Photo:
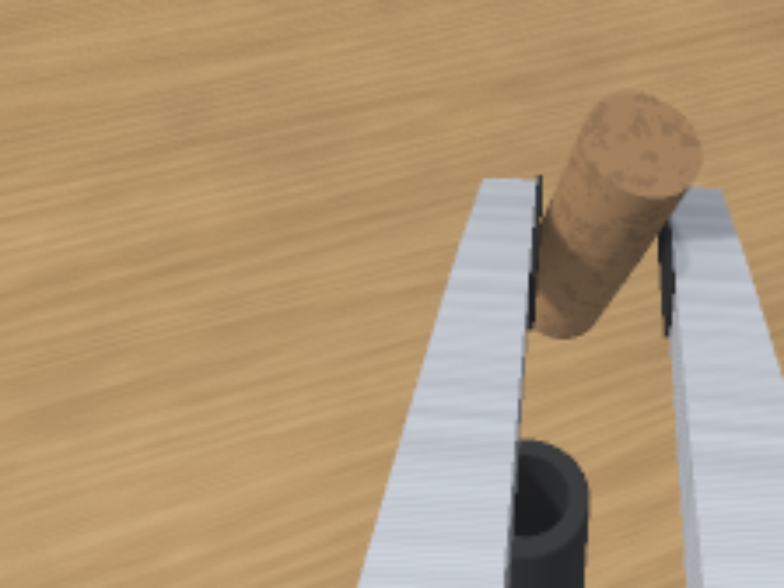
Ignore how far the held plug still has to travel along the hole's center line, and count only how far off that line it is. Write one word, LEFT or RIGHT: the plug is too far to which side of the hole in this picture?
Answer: RIGHT
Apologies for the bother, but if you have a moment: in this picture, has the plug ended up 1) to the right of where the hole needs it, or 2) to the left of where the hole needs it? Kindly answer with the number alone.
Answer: 1
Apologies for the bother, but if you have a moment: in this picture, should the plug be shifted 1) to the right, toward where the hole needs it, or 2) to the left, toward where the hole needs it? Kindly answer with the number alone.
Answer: 2
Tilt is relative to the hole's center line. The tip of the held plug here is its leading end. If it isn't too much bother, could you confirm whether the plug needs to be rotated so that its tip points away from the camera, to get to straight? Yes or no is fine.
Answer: No
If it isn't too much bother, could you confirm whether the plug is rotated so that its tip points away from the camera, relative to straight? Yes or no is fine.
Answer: Yes
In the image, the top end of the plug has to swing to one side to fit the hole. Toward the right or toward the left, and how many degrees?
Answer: Toward the left, 13°
